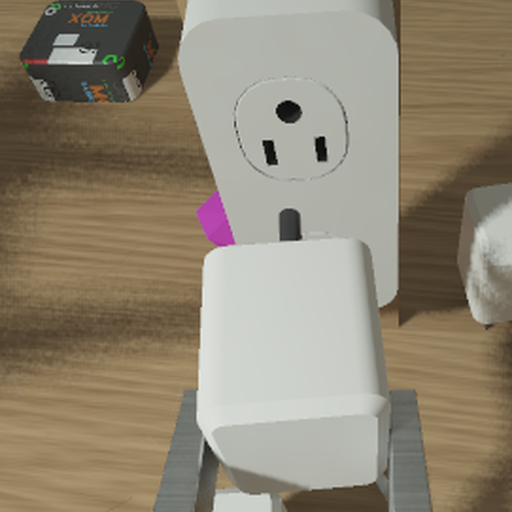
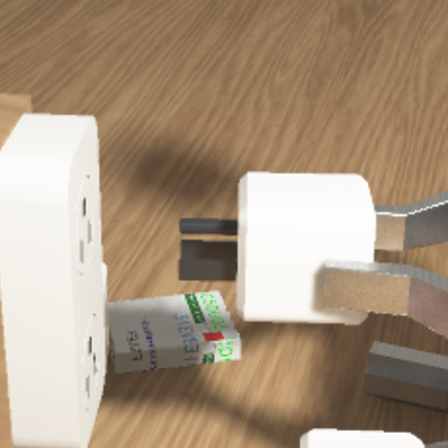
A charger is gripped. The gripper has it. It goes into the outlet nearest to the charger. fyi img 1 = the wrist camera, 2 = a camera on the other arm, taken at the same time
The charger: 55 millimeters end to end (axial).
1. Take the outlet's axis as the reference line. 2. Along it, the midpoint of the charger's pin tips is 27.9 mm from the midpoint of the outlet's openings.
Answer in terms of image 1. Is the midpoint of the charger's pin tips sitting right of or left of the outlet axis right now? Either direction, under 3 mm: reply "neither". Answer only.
neither
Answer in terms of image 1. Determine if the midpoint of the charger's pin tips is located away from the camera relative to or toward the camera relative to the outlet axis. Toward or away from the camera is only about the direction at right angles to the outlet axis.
away
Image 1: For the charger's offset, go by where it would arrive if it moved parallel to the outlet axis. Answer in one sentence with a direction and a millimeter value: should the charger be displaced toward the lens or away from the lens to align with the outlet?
It should be displaced 4.5 mm toward the lens.
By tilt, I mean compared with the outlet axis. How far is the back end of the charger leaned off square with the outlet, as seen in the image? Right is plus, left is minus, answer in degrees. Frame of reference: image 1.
3°
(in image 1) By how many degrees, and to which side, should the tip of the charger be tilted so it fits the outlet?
3° to the right
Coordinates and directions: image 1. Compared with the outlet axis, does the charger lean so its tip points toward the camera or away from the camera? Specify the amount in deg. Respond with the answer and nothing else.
0°
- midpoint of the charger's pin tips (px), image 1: [292, 234]
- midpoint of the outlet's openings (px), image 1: [292, 133]
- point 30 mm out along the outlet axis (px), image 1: [290, 226]
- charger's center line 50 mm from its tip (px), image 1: [302, 434]
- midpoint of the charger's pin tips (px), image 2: [179, 244]
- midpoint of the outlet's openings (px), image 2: [85, 225]
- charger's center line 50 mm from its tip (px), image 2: [350, 248]
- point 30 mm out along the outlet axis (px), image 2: [186, 230]
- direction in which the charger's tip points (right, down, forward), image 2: [-1.00, -0.02, 0.04]
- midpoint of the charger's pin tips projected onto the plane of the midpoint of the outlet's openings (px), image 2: [85, 239]
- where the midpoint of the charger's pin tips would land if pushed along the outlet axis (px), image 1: [294, 149]
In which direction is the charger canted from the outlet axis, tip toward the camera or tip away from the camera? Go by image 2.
toward
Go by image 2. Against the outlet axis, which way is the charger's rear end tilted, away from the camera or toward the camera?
away
